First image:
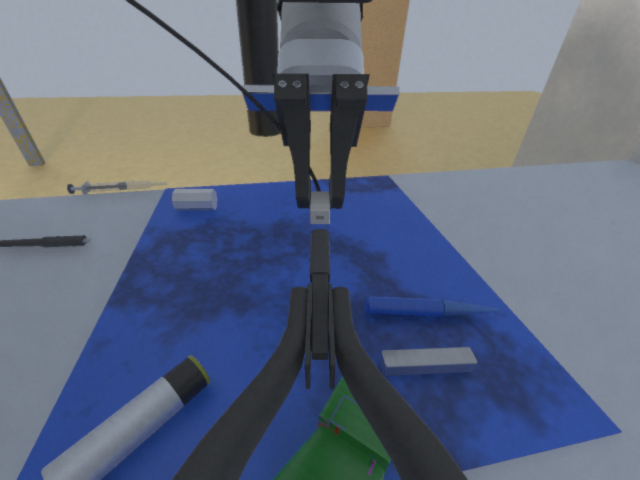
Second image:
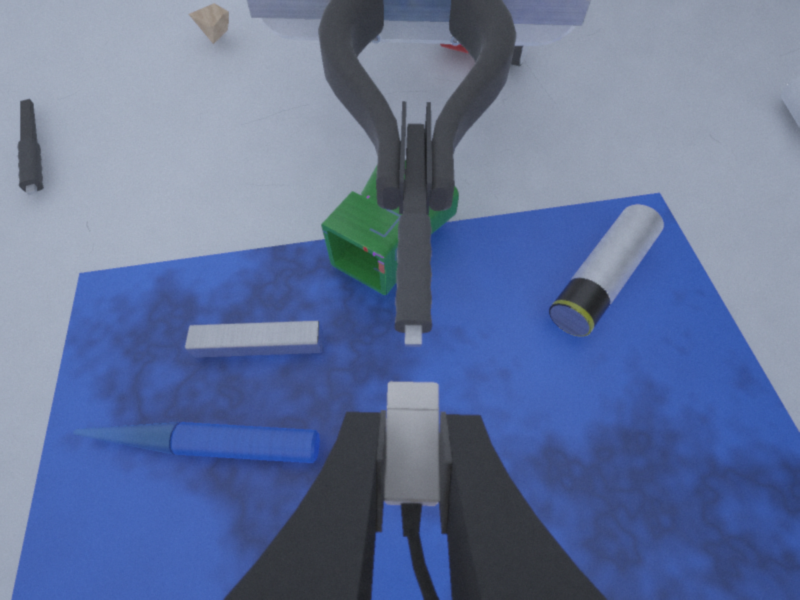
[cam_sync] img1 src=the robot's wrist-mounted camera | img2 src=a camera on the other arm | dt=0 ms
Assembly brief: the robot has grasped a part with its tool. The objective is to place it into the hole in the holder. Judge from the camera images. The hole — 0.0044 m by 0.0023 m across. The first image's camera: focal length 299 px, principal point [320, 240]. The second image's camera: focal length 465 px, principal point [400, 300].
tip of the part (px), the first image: [319, 230]
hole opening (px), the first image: [320, 217]
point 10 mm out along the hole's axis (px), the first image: [320, 227]
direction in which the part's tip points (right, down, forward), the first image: [0.00, -0.57, 0.82]
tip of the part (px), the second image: [413, 345]
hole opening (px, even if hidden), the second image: [412, 387]
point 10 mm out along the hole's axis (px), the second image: [413, 346]
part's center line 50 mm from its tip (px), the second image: [415, 185]
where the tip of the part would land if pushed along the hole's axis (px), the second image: [412, 389]
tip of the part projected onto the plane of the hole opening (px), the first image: [319, 219]
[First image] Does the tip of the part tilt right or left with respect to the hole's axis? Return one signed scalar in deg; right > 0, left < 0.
0
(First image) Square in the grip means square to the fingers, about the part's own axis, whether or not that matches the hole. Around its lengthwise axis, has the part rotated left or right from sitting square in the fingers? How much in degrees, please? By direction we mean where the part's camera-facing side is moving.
Hard to tell from this view: somewhere between 8° left and 30° right. A closer look or another angle would help.
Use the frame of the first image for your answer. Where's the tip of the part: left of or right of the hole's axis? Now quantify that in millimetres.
0.0 mm
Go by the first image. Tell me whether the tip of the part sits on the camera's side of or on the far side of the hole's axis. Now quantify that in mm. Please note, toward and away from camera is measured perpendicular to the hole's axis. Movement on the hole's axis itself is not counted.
far side, 1.2 mm
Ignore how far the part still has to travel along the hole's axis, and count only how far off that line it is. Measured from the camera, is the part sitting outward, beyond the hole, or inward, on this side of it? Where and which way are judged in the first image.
Outward
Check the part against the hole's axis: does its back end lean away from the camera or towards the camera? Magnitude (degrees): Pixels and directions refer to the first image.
0°
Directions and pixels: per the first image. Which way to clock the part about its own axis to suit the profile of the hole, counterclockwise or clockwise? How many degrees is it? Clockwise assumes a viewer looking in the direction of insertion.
Can't tell exactly from this view: somewhere between 18° clockwise and 20° counterclockwise. A closer look or another angle would help.
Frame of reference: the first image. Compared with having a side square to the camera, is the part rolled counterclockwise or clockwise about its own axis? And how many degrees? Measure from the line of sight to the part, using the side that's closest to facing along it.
Hard to tell from this view: probably between 16° clockwise and 22° counterclockwise. I'd look again from closer, or from another side.
